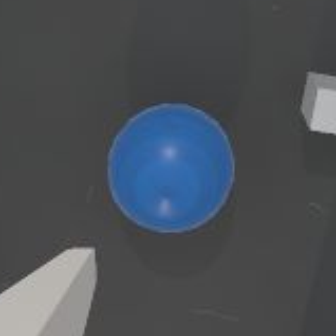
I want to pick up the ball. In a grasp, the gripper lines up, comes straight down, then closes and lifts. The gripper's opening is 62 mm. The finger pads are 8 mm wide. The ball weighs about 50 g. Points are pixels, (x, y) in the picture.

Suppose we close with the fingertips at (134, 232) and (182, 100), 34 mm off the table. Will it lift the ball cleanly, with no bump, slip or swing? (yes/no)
yes
